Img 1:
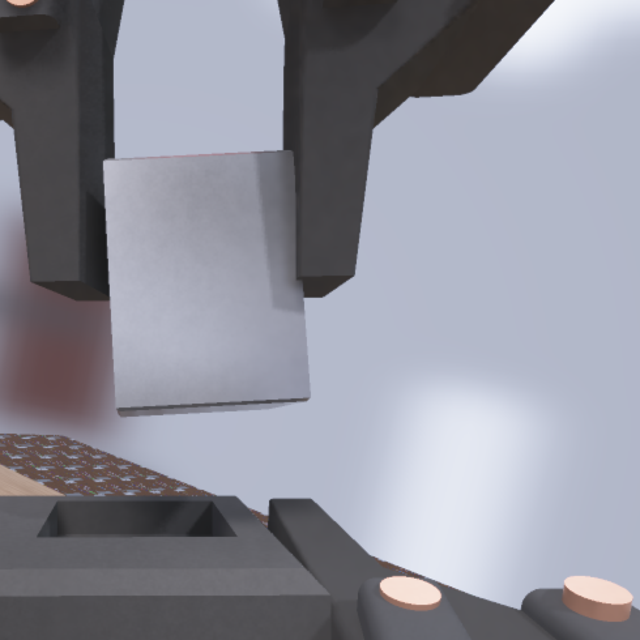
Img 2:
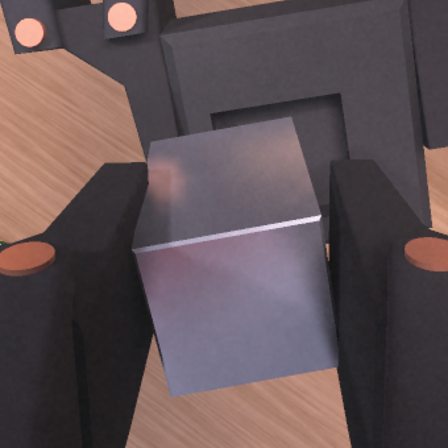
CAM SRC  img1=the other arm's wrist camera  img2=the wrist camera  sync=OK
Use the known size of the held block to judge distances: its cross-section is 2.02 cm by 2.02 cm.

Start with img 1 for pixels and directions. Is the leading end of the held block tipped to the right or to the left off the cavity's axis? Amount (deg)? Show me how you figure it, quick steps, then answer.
Leading end at (202, 410)
20 mm back along its center line: (192, 244)
If it were straight, that would be at (202, 240)
The difference has a component of 9.6 px to the left
At about 8.44 px/mm, that's 9.6 / 8.44 = 1.1 mm
Its tail end leans asin(1.1 / 20) = 3° that way, so its leading end points to the right
Final answer: 3 degrees right

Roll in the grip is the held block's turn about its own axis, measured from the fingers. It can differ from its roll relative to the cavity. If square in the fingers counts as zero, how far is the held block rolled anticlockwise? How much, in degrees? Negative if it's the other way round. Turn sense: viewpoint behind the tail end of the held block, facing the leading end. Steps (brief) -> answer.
Across its leading end, its midline runs from (117, 414) to (287, 405)
Square in the fingers, that would run from (118, 415) to (289, 405)
So it's rolled about 9° anticlockwise
Final answer: 9

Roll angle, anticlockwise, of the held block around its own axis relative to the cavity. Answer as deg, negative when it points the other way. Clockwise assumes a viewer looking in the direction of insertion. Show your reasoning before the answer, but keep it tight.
Across its leading end, its midline runs from (117, 414) to (287, 405)
Matched to the cavity, that would run from (117, 414) to (287, 405)
So it's rolled about 0°
Final answer: 0

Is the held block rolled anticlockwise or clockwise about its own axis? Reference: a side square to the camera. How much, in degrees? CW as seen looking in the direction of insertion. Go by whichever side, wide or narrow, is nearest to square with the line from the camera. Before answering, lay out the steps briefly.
Across its leading end, its midline runs from (117, 414) to (287, 405)
Square to the camera, that would run from (118, 415) to (289, 405)
So it's rolled about 7° anticlockwise
Final answer: 7 degrees anticlockwise

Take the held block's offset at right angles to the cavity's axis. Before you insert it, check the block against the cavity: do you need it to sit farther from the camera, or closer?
Farther

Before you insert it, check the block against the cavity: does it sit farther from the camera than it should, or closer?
Closer

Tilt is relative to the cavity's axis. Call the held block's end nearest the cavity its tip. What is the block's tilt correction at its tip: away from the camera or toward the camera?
The tip needs 5° away from the camera.
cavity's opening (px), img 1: (135, 516)
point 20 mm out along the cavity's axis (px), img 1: (135, 353)
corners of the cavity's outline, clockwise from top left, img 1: (57, 500), (212, 500), (237, 536), (36, 537)
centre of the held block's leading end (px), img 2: (233, 189)
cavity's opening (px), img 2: (285, 163)
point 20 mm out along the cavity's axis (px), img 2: (292, 221)
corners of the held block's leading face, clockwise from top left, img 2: (150, 140), (291, 115), (310, 235), (179, 259)
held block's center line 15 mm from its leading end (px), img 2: (237, 249)
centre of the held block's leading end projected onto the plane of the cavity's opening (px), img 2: (235, 155)
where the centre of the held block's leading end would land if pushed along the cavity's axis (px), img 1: (202, 521)
